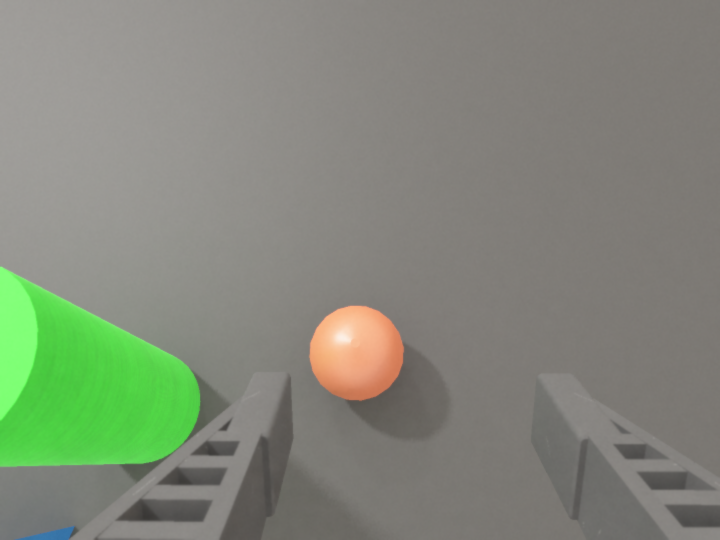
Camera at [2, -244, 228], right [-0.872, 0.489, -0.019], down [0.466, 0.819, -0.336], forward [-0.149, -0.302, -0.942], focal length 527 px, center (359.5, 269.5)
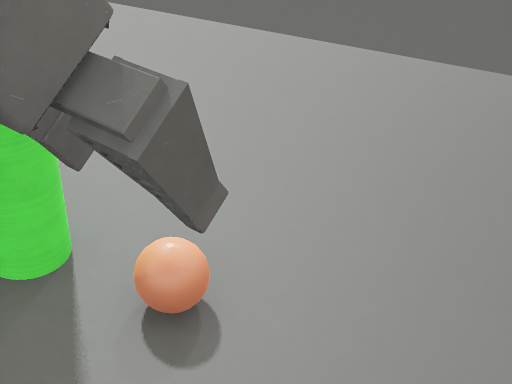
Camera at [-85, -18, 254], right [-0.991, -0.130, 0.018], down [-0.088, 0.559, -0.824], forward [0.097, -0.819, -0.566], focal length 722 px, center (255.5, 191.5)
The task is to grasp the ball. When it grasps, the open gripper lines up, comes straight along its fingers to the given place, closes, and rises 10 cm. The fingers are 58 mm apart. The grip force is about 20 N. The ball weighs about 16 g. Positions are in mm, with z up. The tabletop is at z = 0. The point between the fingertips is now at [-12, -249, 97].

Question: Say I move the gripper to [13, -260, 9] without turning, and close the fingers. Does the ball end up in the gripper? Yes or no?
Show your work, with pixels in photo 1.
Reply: Open fingertips: [253, 433] and [399, 434]
Their height above the table: 9 mm
Way in: clear.
Between the pads: nothing. They close 7 mm to the side of it.
Answer: No

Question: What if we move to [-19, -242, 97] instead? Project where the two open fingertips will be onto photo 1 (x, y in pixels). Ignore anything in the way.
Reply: [328, 420] and [571, 421]

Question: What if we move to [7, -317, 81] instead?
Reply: [141, 244] and [332, 244]

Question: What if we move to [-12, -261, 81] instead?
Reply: [281, 375] and [491, 376]

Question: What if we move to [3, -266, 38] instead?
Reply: [255, 401] and [420, 402]

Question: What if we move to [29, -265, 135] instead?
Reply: [2, 427] and [340, 429]

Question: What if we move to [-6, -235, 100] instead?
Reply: [292, 474] and [550, 476]

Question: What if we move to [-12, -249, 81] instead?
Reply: [300, 412] and [515, 414]
